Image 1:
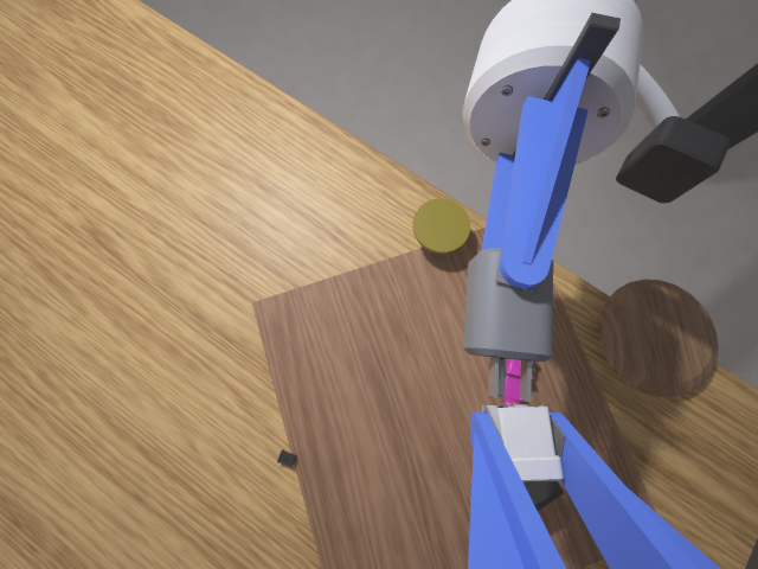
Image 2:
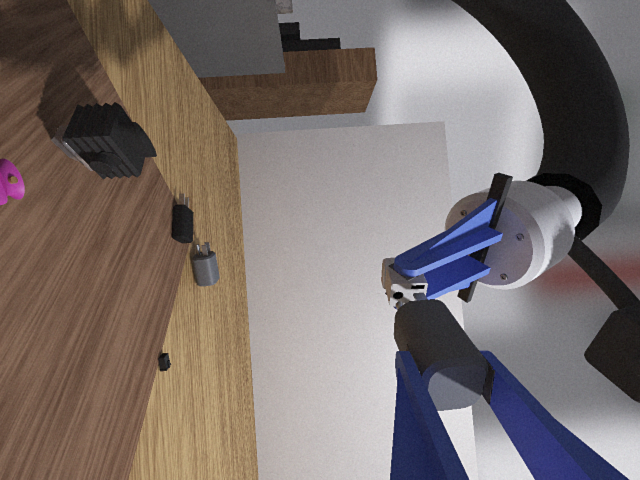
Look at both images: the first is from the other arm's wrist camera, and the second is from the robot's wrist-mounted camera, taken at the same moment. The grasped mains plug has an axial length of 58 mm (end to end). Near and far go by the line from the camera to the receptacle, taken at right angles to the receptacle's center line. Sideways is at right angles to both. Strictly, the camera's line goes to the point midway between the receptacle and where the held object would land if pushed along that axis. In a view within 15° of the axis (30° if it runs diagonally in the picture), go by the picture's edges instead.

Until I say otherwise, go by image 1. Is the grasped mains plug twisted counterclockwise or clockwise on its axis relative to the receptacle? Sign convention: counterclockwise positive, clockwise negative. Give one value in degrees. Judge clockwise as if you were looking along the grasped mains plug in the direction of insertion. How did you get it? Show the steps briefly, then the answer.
Across its tip, its midline runs from [486, 395] to [521, 399]
Matched to the receptacle, that would run from [486, 395] to [521, 399]
So it's rolled about 0°
=> 0

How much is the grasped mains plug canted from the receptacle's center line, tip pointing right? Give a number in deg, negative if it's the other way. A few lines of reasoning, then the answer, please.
Tip at [503, 397]
30 mm back along its center line: [506, 322]
If it were straight, that would be at [494, 323]
The difference has a component of 11.7 px right
At about 2.51 px/mm, that's 11.7 / 2.51 = 4.7 mm
Its tail end leans asin(4.7 / 30) = 9° that way, so its tip points left
=> -9

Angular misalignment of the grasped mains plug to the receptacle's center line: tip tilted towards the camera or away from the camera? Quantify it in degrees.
Away, 3°
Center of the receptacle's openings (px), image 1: [513, 406]
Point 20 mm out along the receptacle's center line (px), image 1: [506, 355]
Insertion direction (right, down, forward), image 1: [0.03, 0.96, -0.29]
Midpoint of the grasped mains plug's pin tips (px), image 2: [408, 302]
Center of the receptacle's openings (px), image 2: [408, 295]
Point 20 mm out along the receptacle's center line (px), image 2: [416, 321]
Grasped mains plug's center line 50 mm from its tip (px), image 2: [446, 373]
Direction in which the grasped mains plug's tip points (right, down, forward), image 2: [-0.07, -0.44, 0.90]
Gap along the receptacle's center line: 3.3 mm
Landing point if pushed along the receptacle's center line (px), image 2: [407, 299]
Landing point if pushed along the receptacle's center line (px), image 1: [505, 406]
